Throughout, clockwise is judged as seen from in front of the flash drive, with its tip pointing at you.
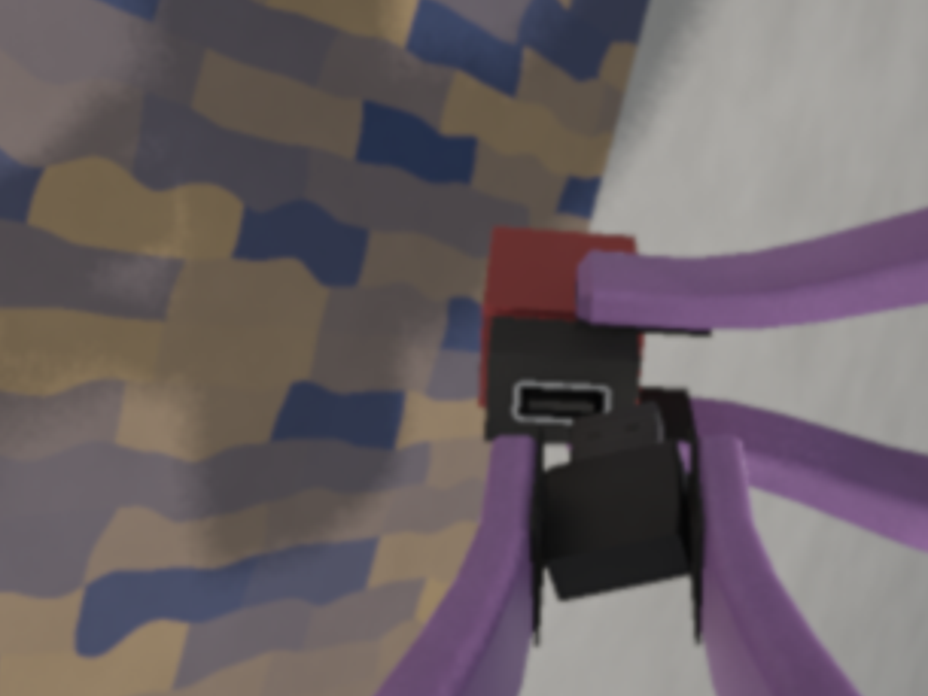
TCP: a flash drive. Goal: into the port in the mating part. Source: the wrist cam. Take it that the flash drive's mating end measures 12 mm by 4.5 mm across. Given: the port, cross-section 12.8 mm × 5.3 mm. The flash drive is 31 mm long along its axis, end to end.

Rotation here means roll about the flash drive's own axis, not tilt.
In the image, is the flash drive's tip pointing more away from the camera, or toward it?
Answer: away
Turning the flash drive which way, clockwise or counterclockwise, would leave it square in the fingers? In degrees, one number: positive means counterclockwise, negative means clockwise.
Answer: 15
